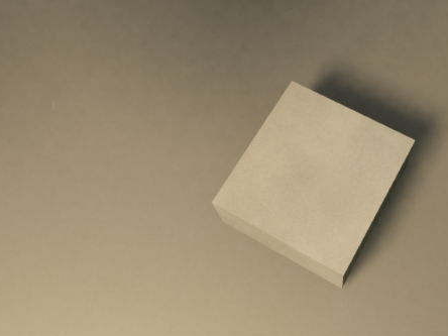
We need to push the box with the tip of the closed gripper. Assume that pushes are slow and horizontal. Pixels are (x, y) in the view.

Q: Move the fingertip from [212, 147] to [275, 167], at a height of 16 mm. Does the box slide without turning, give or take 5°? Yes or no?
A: Yes

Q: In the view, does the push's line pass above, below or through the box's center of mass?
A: Through it

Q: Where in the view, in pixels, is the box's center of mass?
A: [316, 182]
